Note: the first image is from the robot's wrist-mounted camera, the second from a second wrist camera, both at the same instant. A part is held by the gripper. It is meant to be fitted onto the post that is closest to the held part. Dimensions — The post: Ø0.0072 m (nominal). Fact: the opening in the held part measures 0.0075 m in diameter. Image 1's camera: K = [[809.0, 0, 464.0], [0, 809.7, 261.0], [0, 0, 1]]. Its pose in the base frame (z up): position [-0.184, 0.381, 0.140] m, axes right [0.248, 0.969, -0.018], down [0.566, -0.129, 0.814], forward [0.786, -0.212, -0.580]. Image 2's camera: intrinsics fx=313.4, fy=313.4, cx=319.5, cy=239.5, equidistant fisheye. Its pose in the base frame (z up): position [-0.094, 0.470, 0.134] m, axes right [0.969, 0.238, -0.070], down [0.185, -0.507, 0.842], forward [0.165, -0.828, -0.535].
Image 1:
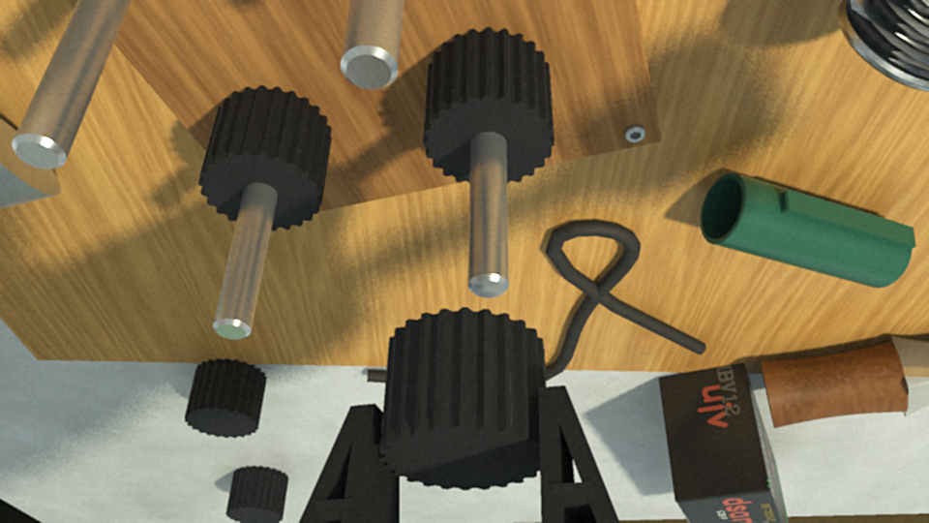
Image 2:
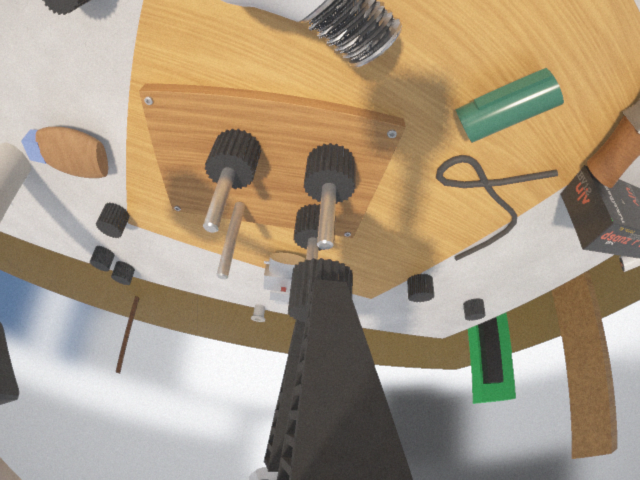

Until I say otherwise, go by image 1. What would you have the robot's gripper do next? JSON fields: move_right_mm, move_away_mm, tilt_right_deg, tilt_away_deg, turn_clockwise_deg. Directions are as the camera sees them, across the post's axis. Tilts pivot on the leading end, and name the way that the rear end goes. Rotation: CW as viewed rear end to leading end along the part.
{"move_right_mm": 3.7, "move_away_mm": -1.6, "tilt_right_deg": 0, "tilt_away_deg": 0, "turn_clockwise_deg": 0}
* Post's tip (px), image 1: (488, 289)
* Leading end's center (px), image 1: (466, 348)
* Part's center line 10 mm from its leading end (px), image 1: (465, 403)
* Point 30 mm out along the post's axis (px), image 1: (488, 453)
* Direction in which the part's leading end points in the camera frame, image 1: [0.02, -0.81, 0.58]
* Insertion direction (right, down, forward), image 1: [0.02, -0.81, 0.58]
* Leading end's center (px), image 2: (322, 272)
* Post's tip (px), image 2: (325, 246)
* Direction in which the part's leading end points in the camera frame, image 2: [0.07, -0.84, 0.54]
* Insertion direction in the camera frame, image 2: [0.07, -0.84, 0.54]
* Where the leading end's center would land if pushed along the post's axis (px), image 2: (324, 250)
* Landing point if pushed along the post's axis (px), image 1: (467, 294)
